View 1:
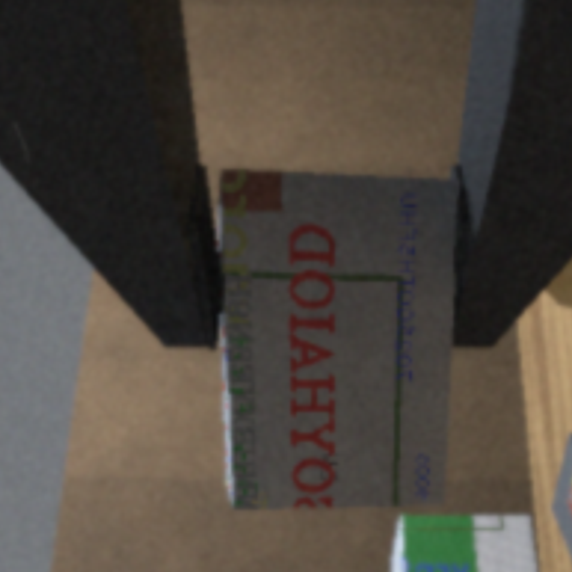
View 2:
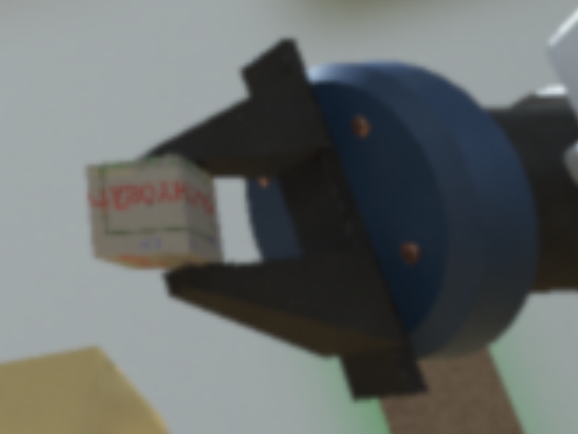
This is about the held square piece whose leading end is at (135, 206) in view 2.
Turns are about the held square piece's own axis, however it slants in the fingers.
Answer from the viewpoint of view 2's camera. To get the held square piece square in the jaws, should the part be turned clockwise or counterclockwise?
counterclockwise
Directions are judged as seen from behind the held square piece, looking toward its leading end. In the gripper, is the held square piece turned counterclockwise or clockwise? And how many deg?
counterclockwise, 9 deg
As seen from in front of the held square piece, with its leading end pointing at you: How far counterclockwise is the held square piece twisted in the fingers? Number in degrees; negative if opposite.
-9
